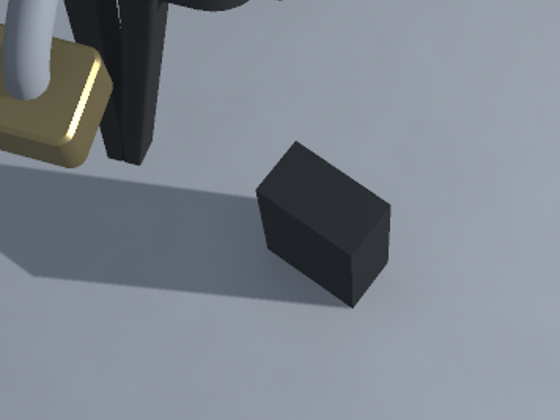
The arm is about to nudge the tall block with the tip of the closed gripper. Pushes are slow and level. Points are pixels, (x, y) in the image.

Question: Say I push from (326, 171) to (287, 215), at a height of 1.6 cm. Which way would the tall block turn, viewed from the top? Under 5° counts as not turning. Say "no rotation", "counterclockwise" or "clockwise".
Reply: counterclockwise
